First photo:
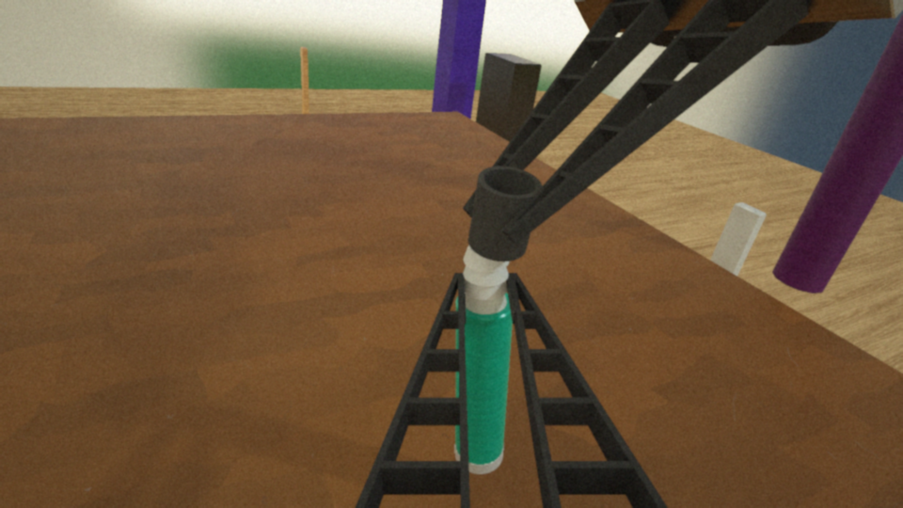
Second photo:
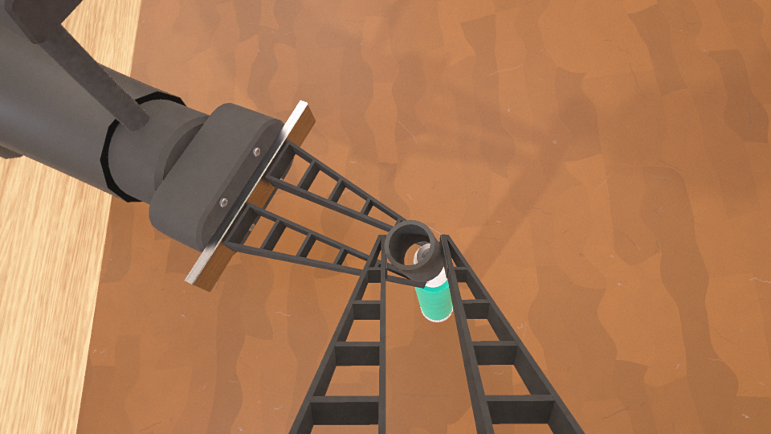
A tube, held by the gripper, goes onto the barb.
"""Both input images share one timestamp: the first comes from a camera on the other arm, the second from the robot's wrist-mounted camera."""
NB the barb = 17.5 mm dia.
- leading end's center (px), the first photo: [497, 243]
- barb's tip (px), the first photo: [486, 246]
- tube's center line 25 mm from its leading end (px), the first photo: [509, 184]
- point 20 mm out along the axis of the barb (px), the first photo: [488, 196]
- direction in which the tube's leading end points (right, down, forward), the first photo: [-0.12, 0.79, 0.60]
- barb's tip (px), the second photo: [430, 256]
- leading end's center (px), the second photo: [422, 259]
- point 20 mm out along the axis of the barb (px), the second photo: [429, 242]
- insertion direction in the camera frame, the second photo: [0.13, 0.39, 0.91]
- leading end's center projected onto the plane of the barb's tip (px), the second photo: [422, 261]
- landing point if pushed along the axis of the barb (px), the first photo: [496, 249]
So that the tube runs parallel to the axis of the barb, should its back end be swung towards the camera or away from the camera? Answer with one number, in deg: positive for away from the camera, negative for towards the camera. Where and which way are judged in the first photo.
6
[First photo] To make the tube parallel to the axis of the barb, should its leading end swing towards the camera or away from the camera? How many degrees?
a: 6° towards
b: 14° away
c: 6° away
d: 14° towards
a
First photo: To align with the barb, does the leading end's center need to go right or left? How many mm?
left, 4 mm
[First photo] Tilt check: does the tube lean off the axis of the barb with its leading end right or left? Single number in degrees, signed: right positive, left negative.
-7
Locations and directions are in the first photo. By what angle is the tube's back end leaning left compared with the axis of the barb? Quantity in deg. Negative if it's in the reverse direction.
-7
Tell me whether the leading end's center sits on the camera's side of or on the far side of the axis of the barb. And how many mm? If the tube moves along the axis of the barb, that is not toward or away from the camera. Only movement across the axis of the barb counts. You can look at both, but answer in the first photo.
camera's side, 2 mm
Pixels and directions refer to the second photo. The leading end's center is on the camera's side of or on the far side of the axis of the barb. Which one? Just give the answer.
camera's side
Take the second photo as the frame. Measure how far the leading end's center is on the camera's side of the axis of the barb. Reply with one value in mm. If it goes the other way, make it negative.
2
